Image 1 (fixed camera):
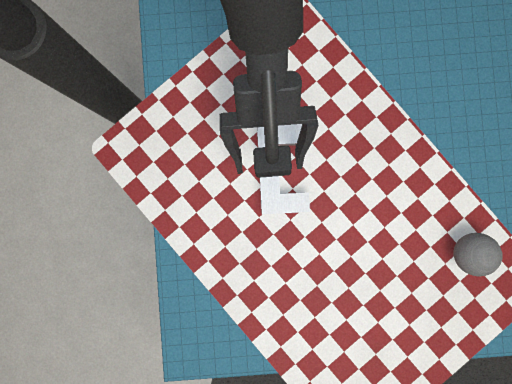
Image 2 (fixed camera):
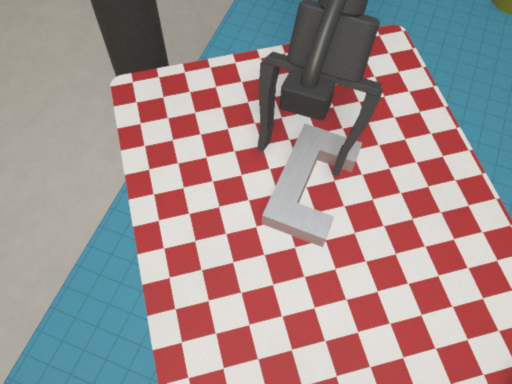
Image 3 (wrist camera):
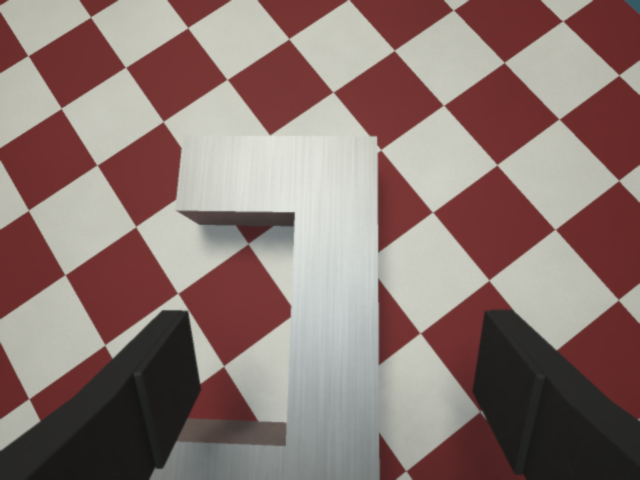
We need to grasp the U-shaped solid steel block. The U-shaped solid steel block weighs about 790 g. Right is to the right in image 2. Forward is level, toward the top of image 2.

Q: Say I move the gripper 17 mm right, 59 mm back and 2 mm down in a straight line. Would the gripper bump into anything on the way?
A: No.
